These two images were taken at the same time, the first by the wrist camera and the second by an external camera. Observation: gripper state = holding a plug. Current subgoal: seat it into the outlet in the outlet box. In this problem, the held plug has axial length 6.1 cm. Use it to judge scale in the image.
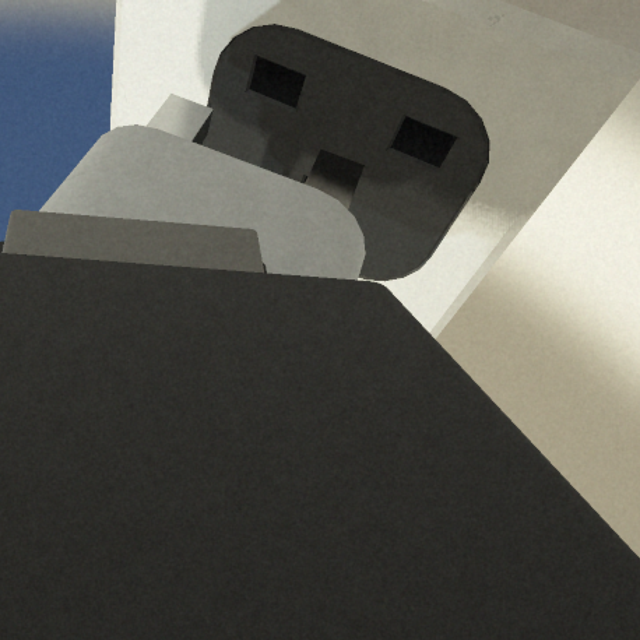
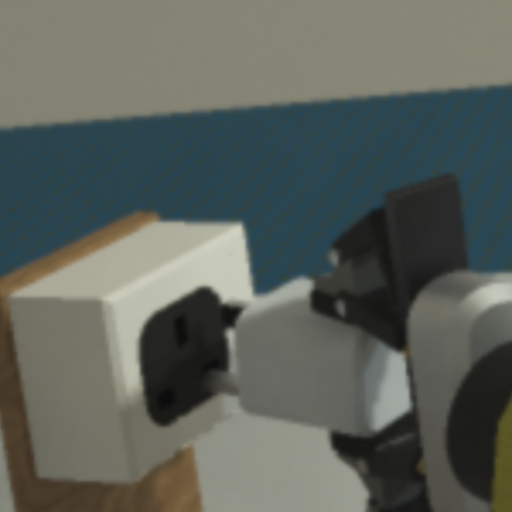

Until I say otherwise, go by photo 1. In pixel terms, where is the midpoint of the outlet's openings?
(326, 168)

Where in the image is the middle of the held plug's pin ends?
(246, 196)

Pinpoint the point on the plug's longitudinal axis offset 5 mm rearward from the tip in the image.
(236, 215)

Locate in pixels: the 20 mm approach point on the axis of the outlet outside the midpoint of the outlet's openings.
(278, 254)

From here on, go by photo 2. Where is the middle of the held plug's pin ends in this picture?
(227, 336)

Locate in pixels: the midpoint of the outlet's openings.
(185, 355)

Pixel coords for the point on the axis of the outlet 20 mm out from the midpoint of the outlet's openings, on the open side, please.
(242, 357)

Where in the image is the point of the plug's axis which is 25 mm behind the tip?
(295, 348)

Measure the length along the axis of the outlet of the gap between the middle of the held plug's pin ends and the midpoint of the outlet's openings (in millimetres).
9

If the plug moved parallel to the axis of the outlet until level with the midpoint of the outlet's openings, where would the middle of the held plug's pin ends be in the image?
(202, 335)

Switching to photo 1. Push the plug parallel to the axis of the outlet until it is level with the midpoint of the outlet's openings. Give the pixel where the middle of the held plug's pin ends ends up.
(268, 161)

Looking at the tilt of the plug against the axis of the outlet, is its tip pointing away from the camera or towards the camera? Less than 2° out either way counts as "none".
away

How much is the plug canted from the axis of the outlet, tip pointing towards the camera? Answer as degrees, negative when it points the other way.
-6.4

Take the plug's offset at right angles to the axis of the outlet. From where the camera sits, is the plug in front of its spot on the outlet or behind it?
behind

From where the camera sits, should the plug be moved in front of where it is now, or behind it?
in front

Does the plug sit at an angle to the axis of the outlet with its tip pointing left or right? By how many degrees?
2.9° left

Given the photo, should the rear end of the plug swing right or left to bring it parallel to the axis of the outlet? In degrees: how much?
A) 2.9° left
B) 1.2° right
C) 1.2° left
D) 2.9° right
A

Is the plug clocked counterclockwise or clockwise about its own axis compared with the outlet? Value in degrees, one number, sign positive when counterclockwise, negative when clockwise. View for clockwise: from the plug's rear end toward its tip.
0.0

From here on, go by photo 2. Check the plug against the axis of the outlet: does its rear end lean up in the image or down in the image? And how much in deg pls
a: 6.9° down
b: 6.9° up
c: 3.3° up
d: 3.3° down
a

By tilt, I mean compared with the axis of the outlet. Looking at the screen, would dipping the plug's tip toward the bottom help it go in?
Yes

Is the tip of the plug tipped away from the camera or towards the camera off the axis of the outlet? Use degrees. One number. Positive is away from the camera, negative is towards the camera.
1.3

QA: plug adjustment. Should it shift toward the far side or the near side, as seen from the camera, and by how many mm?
Near side, 7 mm

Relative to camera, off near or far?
Far
